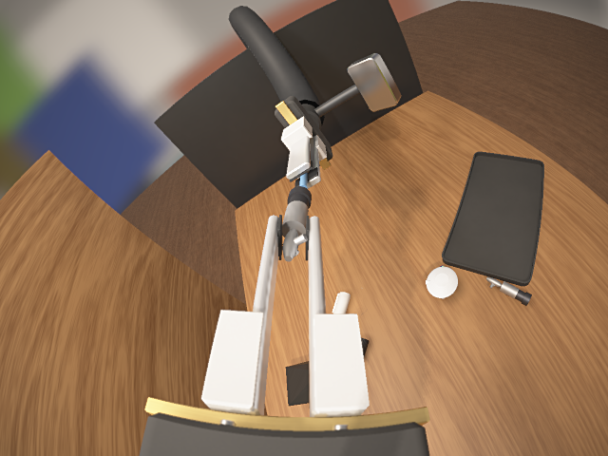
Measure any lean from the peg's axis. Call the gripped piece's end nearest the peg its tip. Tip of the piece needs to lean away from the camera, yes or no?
No

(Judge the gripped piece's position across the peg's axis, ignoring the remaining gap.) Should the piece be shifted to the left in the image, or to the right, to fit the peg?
It should be shifted to the right.

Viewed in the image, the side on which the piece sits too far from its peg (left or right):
Left

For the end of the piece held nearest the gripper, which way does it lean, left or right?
left
